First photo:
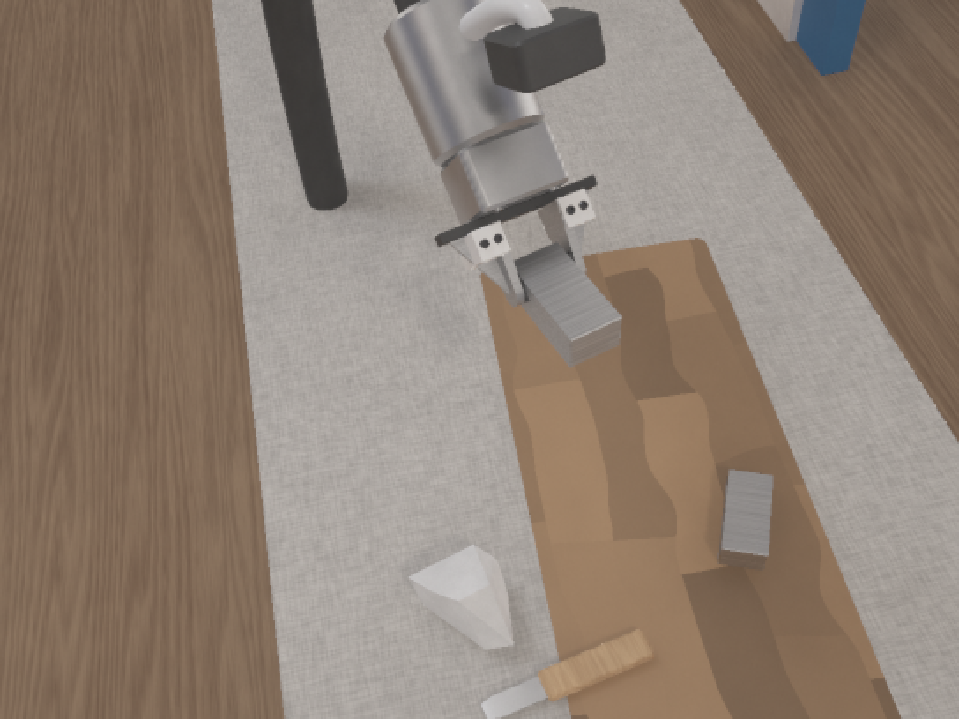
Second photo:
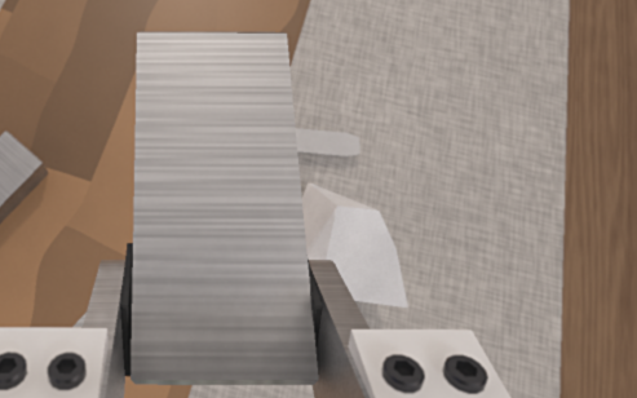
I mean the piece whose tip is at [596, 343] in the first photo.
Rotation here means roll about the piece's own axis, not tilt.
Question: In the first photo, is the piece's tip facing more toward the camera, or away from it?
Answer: Toward
